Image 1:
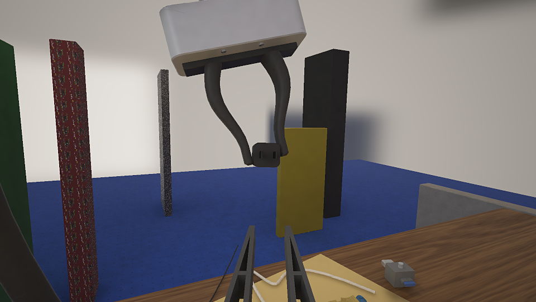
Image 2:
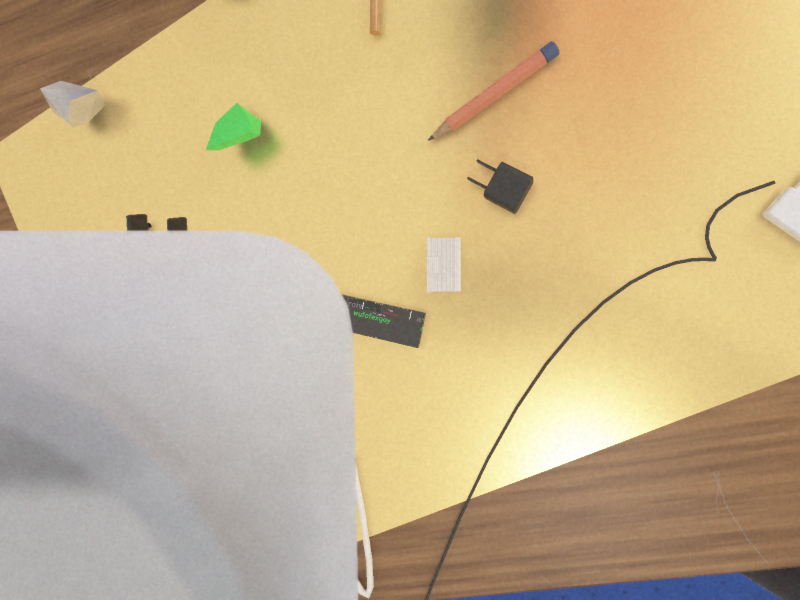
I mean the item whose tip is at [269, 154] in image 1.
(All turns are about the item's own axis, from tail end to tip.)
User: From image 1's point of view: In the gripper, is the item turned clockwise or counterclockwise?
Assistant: Clockwise
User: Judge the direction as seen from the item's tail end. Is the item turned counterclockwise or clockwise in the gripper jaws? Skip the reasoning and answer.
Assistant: Counterclockwise
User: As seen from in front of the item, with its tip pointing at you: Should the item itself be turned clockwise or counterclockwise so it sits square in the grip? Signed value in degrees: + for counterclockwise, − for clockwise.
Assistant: +16.1
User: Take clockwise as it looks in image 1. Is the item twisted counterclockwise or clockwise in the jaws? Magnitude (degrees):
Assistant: 16.1° clockwise
